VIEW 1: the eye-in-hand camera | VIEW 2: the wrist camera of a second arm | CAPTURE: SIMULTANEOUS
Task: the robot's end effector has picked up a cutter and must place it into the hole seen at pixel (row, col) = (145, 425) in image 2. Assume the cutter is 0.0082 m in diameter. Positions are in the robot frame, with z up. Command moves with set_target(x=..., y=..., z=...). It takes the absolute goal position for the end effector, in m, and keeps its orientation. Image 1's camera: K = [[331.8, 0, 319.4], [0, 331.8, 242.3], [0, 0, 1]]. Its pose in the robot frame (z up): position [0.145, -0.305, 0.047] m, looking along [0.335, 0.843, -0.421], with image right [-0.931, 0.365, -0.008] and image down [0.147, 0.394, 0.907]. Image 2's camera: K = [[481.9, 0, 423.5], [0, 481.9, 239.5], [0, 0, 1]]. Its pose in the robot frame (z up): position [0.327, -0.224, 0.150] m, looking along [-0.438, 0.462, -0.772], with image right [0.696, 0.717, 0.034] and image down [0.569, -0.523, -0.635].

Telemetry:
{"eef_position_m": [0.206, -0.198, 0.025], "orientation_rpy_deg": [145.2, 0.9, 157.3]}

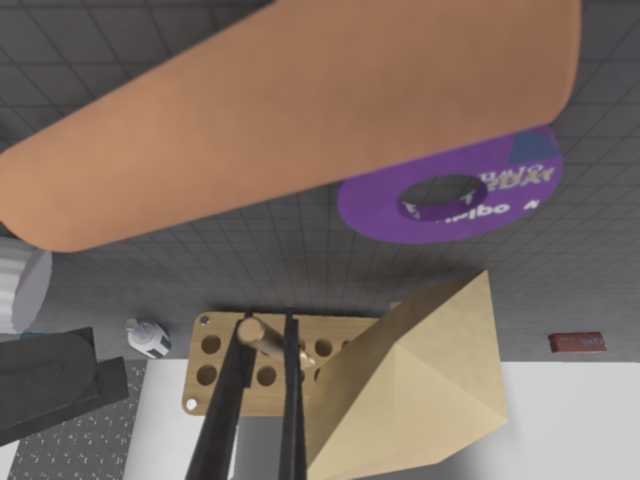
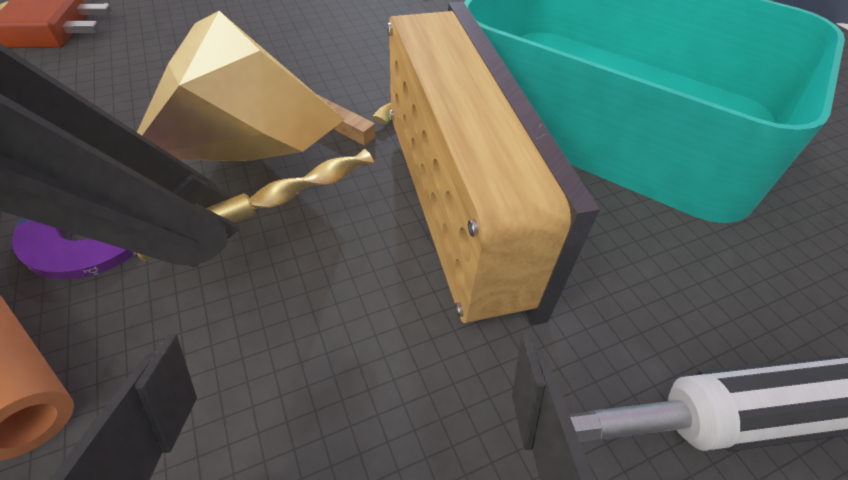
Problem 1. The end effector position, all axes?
[0.206, -0.198, 0.025]
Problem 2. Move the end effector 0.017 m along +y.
set_target(x=0.206, y=-0.181, z=0.025)
